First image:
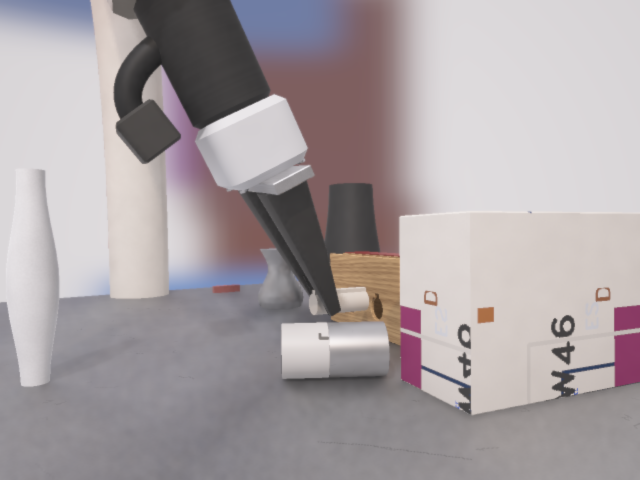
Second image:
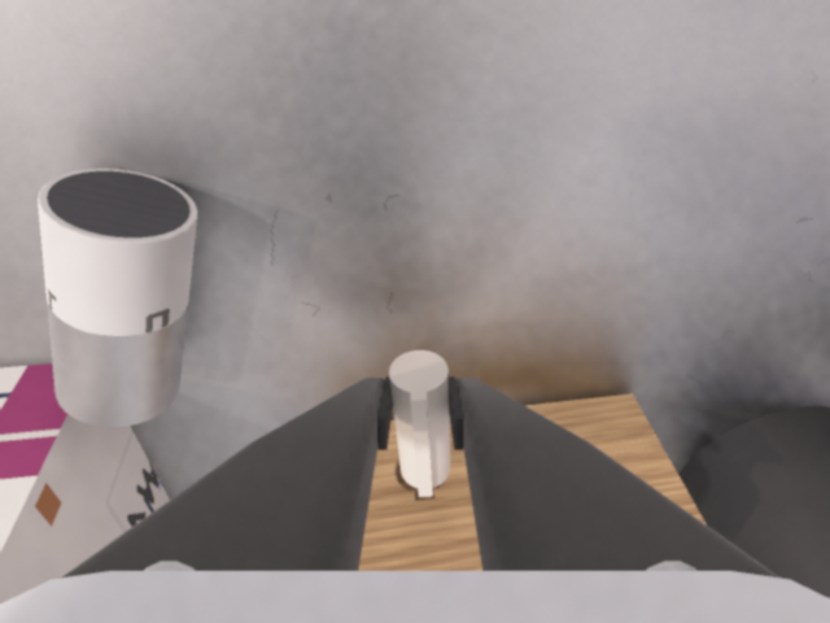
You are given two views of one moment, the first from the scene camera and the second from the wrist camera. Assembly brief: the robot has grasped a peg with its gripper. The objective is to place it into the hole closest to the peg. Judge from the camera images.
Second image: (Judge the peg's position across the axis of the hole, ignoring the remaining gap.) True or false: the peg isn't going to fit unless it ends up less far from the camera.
False
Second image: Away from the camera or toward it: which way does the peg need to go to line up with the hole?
away
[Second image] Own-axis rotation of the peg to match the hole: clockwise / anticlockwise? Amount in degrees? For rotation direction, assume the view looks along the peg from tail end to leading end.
Anticlockwise, 7°
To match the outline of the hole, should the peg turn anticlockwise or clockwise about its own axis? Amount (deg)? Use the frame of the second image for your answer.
Anticlockwise, 7°
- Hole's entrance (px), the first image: [376, 308]
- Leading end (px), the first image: [363, 300]
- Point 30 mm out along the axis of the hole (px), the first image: [335, 311]
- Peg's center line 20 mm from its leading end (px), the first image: [336, 302]
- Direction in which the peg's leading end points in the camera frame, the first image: [0.91, -0.02, 0.41]
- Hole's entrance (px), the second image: [421, 468]
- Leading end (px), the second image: [425, 467]
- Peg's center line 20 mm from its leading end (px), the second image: [422, 418]
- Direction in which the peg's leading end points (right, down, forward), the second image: [0.05, 0.77, 0.64]
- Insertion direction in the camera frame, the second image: [0.02, 0.77, 0.63]
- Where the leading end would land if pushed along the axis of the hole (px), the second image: [426, 486]
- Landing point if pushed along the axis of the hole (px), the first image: [376, 299]
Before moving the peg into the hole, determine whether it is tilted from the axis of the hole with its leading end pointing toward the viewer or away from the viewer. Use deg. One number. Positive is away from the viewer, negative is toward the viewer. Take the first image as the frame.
1
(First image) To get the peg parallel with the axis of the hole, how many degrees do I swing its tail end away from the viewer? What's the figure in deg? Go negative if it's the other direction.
1
